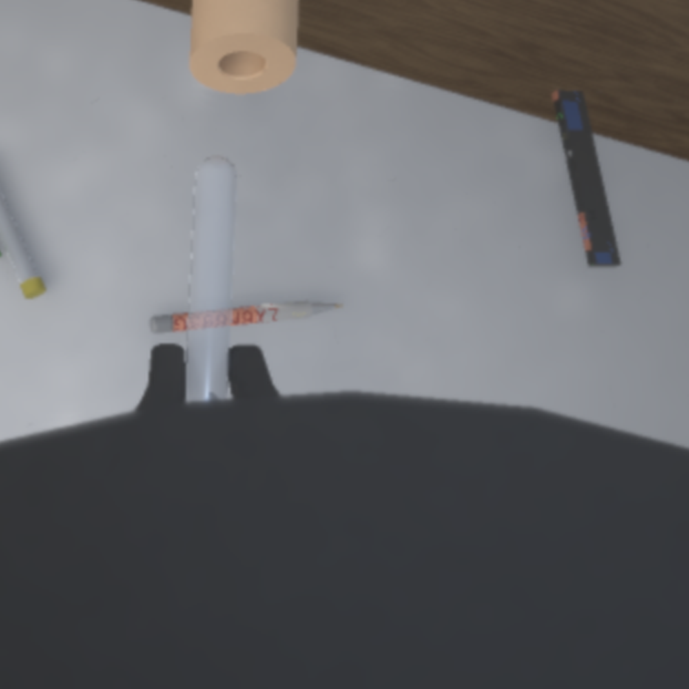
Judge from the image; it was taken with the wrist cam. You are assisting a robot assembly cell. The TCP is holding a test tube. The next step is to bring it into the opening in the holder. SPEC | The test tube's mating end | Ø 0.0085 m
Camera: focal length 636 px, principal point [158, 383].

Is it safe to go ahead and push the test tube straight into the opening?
No. Shift the test tube 4.1 mm to the right and 1.8 mm toward the viewer. Then guide it straight in.
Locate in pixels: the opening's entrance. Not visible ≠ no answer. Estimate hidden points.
[242, 65]
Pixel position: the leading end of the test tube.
[217, 158]
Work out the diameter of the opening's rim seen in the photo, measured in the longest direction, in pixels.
46
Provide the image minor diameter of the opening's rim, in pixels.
26
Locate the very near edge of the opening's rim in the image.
[243, 52]
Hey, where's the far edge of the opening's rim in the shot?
[241, 78]
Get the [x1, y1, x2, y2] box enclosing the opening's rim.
[219, 52, 265, 78]
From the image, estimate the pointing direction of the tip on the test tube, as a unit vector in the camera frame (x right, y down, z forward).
[0.05, -1.00, 0.07]
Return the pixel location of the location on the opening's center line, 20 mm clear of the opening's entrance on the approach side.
[237, 163]
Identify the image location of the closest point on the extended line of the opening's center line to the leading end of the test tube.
[238, 154]
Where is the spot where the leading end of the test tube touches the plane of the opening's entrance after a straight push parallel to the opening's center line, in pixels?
[221, 71]
